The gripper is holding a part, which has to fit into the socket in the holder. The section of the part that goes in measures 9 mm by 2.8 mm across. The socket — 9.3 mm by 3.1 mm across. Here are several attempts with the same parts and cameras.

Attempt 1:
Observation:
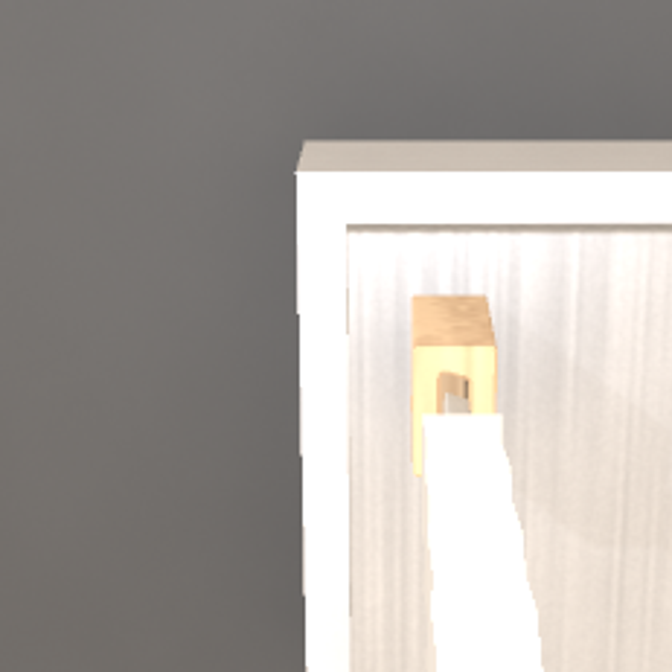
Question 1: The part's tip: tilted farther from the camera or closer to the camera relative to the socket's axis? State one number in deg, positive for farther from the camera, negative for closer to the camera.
0
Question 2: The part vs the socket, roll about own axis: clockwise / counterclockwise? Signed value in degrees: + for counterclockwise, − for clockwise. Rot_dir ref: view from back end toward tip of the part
0
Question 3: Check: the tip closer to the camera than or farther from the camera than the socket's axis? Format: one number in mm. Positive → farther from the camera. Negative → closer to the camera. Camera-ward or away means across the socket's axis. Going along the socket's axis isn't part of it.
0.0
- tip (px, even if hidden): [456, 427]
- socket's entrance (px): [454, 413]
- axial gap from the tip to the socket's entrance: 5.0 mm

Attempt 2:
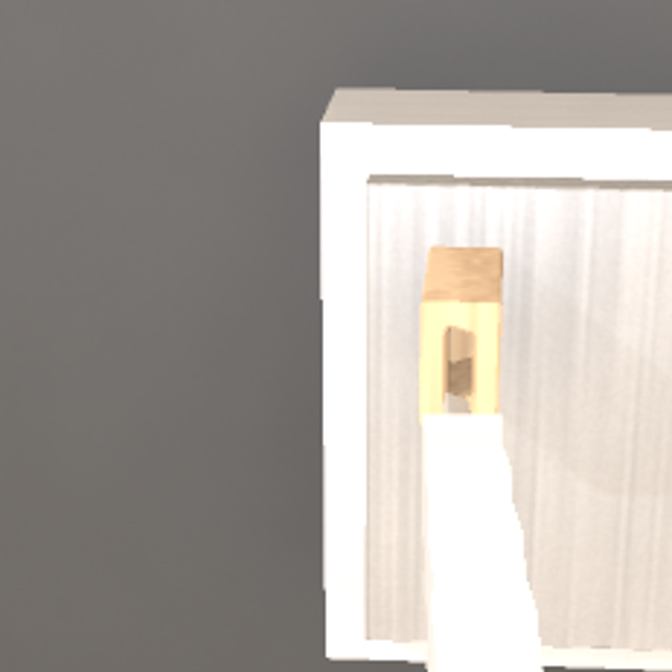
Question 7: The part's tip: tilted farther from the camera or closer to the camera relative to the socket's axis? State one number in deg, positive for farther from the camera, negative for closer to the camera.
3
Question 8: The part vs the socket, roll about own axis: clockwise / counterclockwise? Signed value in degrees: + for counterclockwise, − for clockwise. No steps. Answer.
1
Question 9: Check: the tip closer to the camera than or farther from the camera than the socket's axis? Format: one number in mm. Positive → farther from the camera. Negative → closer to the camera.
2.1
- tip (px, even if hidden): [456, 427]
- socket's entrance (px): [459, 366]
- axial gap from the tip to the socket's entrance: 13.9 mm

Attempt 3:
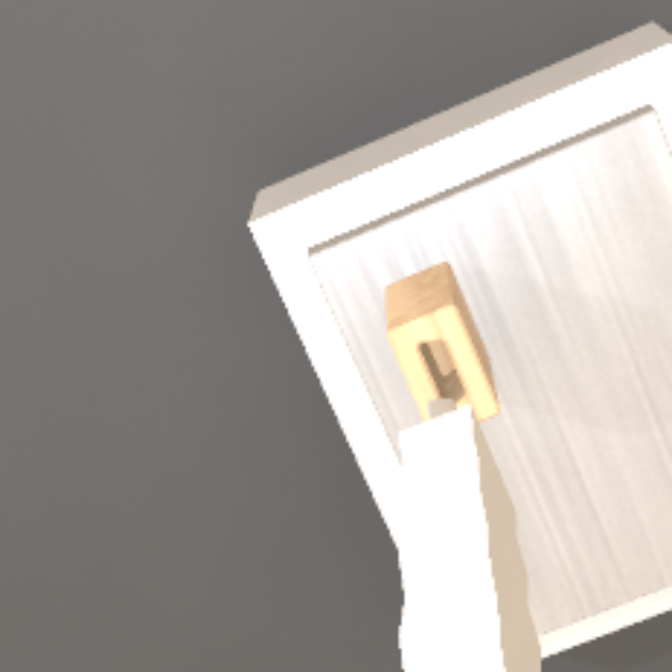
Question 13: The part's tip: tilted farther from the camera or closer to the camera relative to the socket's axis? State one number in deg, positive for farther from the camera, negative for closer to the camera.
0
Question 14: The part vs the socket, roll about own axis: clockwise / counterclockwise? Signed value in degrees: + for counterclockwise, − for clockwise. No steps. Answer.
0
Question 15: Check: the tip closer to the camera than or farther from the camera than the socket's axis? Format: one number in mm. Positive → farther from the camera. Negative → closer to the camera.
-2.0
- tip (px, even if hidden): [453, 427]
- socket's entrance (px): [444, 374]
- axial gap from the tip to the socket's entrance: 26.6 mm

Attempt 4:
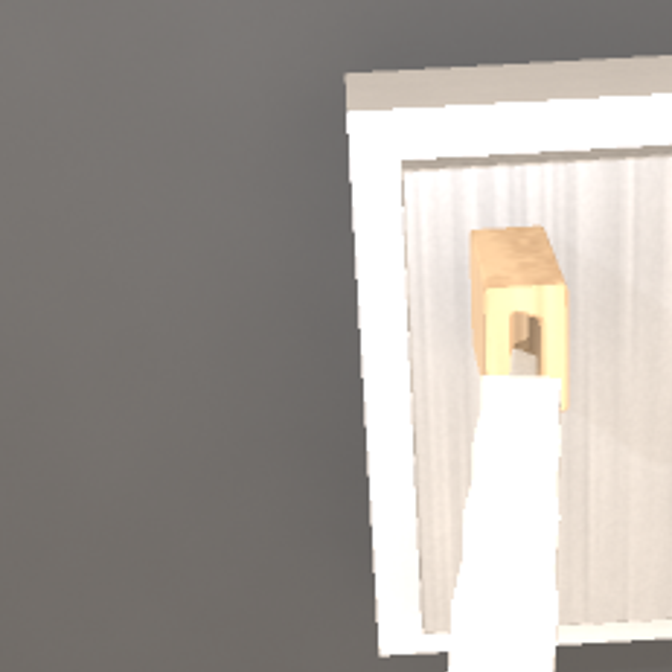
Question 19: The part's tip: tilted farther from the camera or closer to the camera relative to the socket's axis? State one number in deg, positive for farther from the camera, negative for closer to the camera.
2
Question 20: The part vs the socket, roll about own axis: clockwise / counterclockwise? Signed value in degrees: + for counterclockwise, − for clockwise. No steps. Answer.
-3
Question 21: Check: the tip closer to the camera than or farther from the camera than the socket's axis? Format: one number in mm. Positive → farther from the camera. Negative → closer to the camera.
-0.8
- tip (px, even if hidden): [523, 382]
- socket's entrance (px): [527, 352]
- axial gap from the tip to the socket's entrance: 10.3 mm

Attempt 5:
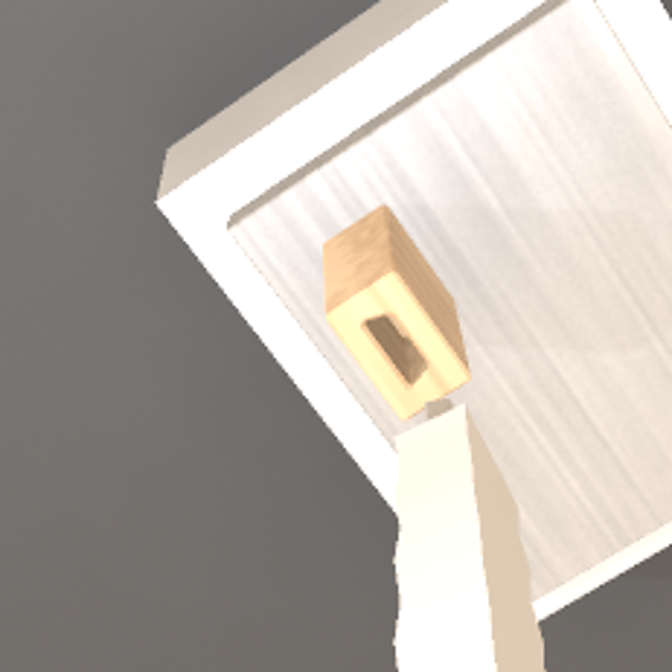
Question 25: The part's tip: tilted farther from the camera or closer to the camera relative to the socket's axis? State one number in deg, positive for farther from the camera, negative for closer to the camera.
7
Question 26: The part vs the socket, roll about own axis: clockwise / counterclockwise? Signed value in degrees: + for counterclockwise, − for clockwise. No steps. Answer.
-7
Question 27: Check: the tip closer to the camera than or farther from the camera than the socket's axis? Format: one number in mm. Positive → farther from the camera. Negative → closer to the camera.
9.1
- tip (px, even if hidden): [452, 427]
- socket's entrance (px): [399, 349]
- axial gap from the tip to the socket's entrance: 2.9 mm

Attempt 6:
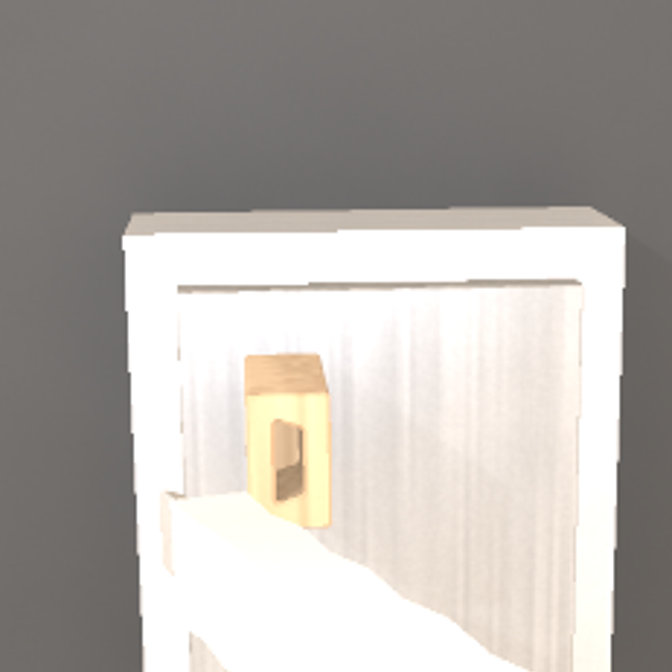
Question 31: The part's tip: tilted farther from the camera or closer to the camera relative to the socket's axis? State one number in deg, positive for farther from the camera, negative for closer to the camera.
3
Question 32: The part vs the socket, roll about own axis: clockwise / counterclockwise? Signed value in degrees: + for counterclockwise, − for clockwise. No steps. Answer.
0
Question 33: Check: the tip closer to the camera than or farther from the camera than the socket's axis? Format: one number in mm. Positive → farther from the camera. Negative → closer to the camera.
5.5
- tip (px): [170, 525]
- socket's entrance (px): [289, 463]
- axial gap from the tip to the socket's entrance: 5.9 mm

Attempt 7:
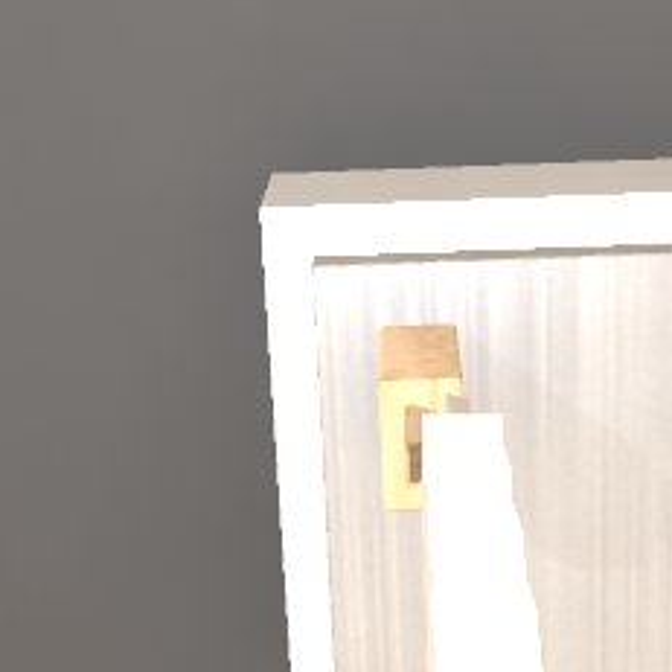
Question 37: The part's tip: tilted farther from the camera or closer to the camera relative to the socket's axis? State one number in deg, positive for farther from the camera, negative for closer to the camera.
0
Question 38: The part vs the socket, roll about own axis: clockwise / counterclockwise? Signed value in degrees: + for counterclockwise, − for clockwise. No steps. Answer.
-2
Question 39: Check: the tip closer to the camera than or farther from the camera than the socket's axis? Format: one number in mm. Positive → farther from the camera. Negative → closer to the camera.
-3.0
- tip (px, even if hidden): [456, 427]
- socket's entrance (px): [422, 446]
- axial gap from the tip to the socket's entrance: 3.1 mm
